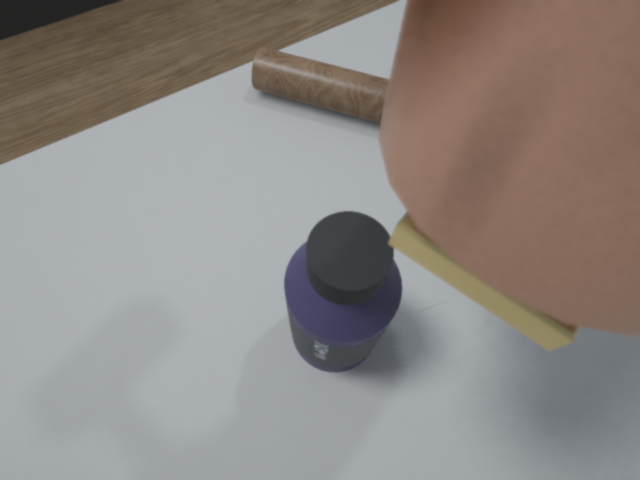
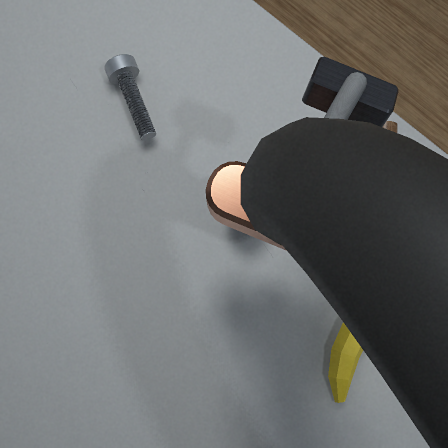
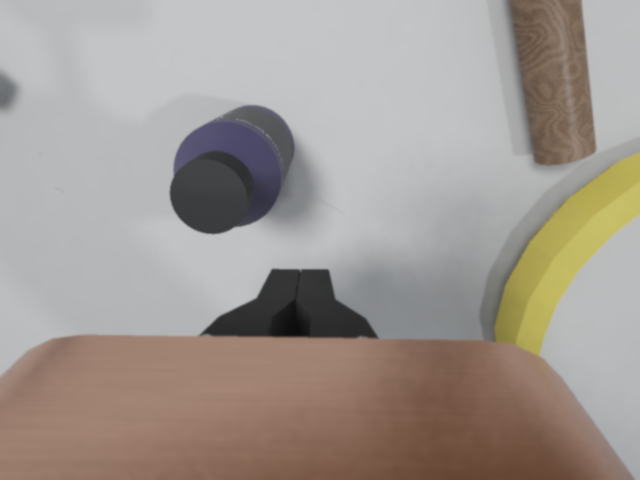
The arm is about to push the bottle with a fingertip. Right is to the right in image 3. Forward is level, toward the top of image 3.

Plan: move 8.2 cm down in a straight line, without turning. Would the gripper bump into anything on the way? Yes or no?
Yes
